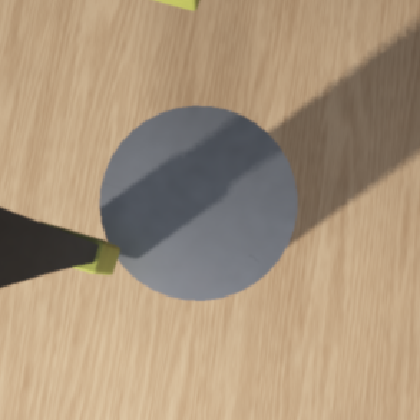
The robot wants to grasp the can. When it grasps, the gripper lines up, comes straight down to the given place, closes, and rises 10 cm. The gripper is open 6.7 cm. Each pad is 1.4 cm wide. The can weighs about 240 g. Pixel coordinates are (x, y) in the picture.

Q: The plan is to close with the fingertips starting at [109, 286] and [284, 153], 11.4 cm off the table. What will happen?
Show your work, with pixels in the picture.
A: Way in: clear.
The fingers overlap it by 2.0 cm from their tips.
Width at the pads: 5.2 cm
Once gripped, the pads press on it head-on.
Weight: about 240 g
Center of mass: [202, 227], 0.2 cm horizontally from the middle of where it's gripped
The pads can hold that.
Answer: It's held firmly, and lifts cleanly.
